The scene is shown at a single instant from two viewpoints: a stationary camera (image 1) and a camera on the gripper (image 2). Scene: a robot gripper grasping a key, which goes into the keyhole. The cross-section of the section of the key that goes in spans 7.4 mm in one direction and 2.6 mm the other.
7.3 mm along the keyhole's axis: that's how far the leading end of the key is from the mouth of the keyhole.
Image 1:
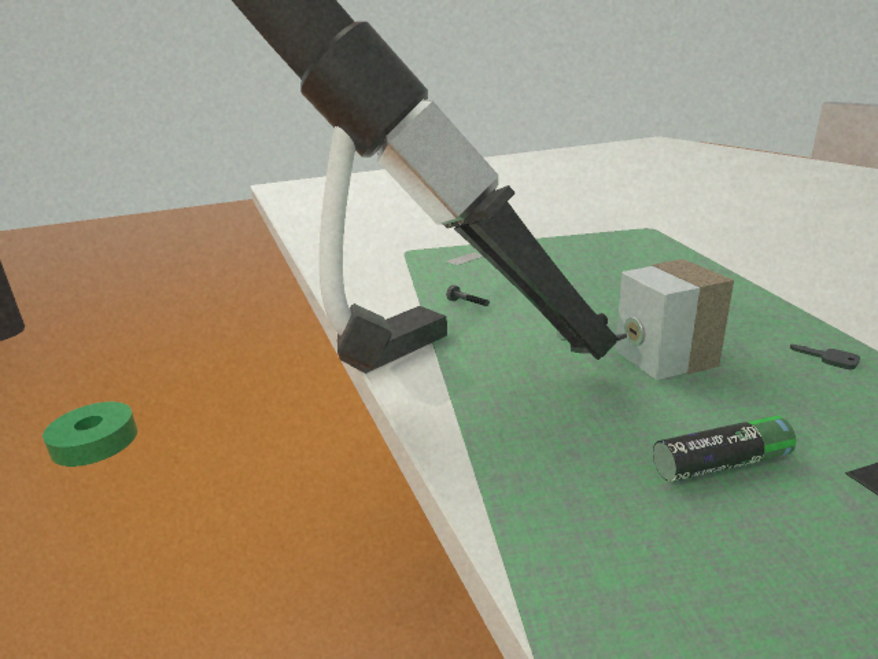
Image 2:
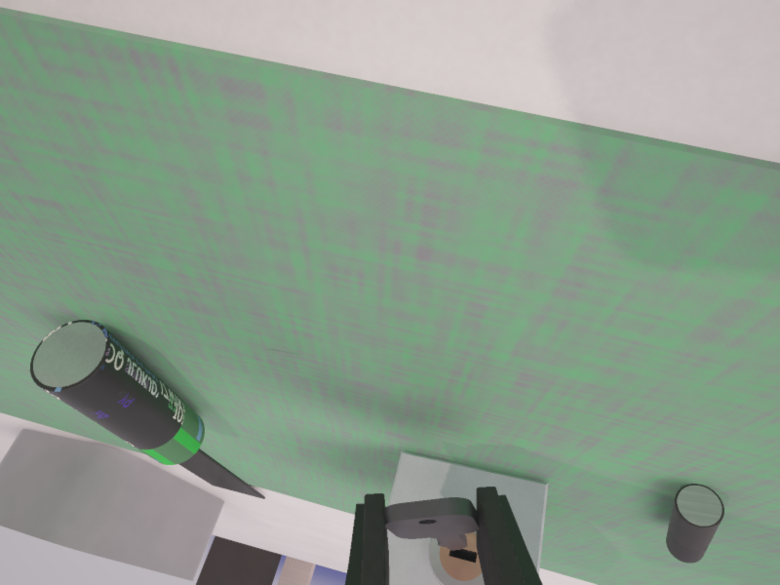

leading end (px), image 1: [625, 335]
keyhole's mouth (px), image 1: [633, 331]
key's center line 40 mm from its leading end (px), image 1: [577, 349]
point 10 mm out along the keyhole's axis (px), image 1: [620, 334]
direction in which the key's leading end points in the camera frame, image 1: [0.89, -0.22, 0.39]
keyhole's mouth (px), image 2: [463, 554]
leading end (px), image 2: [455, 544]
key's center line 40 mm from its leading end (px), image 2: [423, 509]
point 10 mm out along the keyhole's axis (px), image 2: [461, 548]
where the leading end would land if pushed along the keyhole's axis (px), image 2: [456, 549]
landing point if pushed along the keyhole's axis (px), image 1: [634, 333]

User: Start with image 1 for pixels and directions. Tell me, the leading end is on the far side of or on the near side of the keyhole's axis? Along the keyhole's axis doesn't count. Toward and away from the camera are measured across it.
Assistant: near side

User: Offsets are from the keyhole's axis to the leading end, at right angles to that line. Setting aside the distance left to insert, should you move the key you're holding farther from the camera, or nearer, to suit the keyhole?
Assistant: Farther

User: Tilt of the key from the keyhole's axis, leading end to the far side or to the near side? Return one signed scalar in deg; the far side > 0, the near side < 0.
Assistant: 6.3

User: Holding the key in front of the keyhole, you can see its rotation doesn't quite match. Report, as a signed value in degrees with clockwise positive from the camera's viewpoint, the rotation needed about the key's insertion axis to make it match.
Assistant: +17.6 degrees

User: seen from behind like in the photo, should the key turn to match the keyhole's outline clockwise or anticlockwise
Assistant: clockwise

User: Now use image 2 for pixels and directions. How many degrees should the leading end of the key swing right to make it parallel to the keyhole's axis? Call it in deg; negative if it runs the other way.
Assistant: -6.9
